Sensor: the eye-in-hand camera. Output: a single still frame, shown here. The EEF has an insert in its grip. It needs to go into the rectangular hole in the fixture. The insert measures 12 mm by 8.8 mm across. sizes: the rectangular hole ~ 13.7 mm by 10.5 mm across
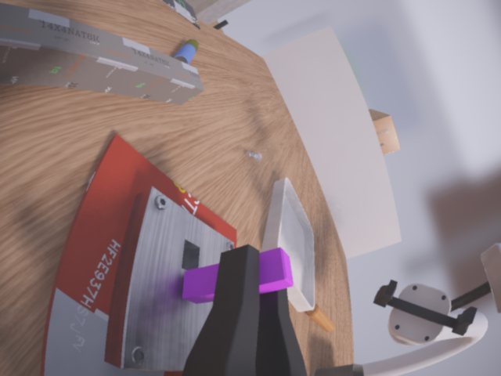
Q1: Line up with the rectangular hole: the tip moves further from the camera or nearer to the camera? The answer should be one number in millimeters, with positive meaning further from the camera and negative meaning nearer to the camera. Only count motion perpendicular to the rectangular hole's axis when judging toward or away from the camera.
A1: 5.9

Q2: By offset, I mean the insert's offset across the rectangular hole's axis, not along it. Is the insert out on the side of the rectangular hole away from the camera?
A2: No

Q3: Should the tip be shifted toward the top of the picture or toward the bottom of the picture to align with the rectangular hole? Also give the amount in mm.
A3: Up, 13.0 mm

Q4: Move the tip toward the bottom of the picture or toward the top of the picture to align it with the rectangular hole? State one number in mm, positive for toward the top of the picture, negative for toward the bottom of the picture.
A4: 13.0

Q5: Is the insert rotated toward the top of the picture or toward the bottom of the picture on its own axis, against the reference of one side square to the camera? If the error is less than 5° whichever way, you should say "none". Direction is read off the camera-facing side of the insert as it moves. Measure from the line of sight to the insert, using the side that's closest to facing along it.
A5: Up

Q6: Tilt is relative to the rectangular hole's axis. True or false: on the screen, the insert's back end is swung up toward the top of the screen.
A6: True

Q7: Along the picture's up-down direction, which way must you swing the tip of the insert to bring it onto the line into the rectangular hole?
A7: Upward

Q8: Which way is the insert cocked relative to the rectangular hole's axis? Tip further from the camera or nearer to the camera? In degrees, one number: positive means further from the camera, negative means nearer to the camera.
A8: -5

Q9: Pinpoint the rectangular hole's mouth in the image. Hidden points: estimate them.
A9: (191, 257)

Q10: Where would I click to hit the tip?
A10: (189, 287)

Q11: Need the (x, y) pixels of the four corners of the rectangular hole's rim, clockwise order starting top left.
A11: (184, 238), (200, 247), (197, 275), (181, 268)

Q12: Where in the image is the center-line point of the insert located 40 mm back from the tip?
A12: (281, 268)

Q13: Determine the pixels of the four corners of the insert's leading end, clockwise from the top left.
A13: (184, 273), (195, 279), (194, 302), (182, 297)

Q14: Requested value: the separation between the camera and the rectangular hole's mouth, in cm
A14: 10.6 cm

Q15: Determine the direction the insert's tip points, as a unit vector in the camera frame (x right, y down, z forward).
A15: [-0.90, 0.34, 0.27]

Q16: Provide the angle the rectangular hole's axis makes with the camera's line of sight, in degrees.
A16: 49°

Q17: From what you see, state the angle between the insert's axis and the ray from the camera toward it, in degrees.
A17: 52°

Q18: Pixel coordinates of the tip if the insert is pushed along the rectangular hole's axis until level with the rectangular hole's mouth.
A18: (187, 287)

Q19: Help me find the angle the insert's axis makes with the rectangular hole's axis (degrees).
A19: 6°
